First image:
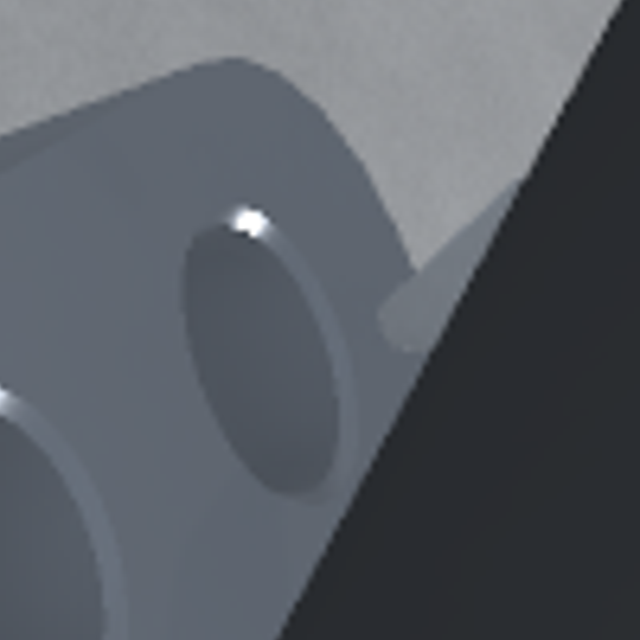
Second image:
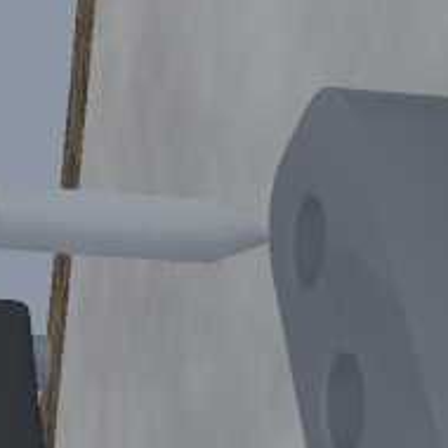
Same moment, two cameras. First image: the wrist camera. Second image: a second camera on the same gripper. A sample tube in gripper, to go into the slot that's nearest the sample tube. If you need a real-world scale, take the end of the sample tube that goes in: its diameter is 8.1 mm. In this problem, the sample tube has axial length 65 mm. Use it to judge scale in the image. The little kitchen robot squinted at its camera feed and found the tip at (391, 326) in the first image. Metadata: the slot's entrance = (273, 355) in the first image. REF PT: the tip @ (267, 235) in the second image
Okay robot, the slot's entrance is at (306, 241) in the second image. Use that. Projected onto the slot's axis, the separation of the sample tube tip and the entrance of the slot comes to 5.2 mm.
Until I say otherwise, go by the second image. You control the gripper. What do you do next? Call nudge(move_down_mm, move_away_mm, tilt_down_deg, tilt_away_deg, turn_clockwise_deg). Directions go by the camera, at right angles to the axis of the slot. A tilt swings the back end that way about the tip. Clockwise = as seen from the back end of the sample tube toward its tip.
nudge(0.4, 0.4, 0, 0, 0)

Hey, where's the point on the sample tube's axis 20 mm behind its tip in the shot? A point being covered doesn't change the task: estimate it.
(110, 224)

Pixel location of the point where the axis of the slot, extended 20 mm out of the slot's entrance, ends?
(150, 230)

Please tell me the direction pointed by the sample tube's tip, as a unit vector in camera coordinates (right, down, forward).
[1.00, 0.07, 0.06]

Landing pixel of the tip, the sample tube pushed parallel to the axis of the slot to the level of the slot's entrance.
(307, 238)

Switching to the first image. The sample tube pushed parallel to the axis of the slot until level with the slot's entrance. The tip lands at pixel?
(279, 366)

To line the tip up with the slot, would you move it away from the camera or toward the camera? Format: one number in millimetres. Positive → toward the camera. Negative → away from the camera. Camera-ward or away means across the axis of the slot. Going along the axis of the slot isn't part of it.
0.2

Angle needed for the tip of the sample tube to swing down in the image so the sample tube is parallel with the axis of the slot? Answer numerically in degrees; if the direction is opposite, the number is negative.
0
